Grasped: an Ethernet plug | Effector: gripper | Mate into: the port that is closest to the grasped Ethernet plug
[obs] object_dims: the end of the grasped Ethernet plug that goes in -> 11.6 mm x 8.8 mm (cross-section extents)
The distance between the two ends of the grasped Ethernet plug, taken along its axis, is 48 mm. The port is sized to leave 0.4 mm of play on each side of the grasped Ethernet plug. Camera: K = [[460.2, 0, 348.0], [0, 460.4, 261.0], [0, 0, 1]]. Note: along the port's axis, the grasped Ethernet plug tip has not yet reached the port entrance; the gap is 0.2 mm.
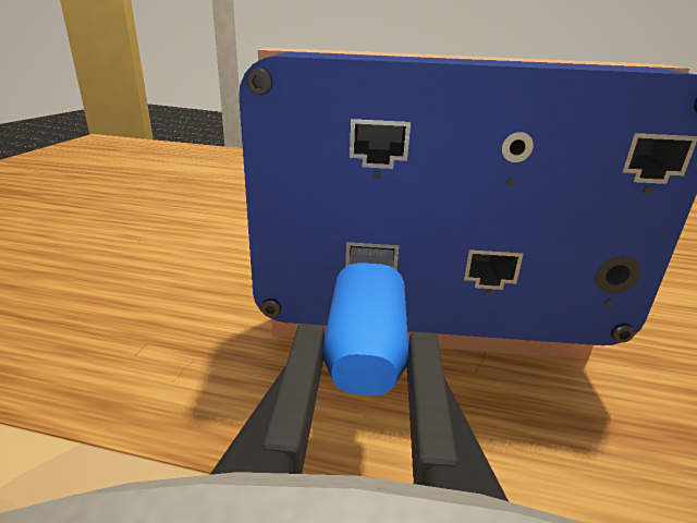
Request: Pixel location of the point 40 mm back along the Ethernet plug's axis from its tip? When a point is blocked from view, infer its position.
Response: [365, 349]
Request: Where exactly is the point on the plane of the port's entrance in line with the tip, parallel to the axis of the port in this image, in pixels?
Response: [371, 258]
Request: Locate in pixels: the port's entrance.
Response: [371, 259]
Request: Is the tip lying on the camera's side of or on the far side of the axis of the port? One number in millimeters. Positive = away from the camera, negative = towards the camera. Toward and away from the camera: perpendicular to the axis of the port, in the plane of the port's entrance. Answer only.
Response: -0.1
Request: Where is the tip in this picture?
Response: [371, 259]
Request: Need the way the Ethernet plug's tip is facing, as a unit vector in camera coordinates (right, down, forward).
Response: [0.07, -0.46, 0.89]
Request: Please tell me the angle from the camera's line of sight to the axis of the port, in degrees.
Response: 27°
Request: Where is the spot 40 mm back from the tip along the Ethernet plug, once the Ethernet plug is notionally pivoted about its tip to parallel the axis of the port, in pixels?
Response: [365, 349]
